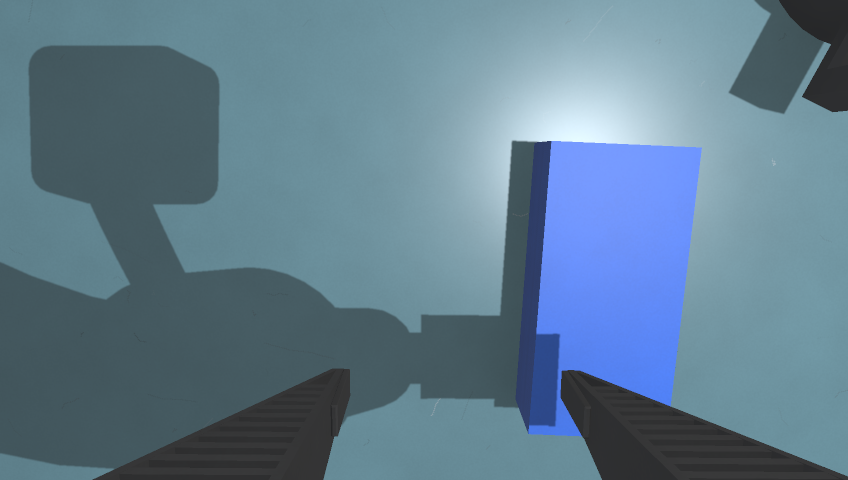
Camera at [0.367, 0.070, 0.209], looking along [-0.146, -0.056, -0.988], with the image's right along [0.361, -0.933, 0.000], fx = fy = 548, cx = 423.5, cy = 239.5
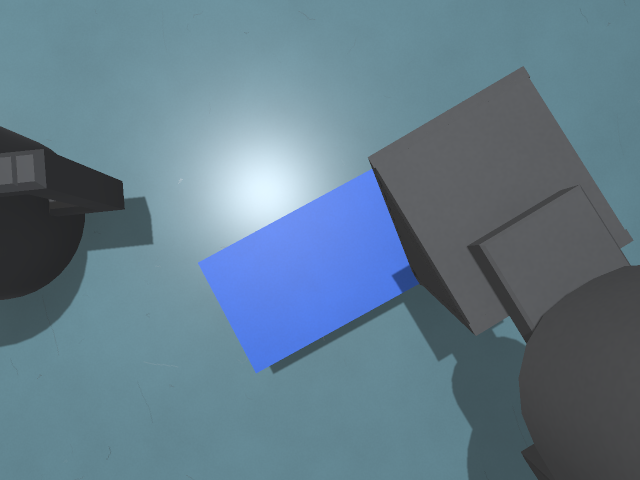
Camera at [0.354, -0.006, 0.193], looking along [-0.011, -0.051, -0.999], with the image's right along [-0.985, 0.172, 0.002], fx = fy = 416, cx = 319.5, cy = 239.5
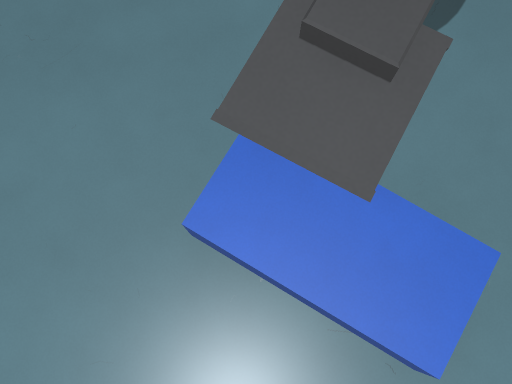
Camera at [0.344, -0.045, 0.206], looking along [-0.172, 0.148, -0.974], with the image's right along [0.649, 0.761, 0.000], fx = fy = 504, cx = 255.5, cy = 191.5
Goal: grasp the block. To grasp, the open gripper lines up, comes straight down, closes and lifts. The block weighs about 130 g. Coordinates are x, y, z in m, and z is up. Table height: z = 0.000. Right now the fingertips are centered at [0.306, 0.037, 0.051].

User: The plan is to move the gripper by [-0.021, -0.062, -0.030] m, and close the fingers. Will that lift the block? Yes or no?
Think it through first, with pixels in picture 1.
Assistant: Open fingertips: [499, 458] and [673, 459]
Their height above the table: 0.022 m
Way in: clear.
Between the pads: nothing. They close 0.007 m to the side of it.
Answer: No
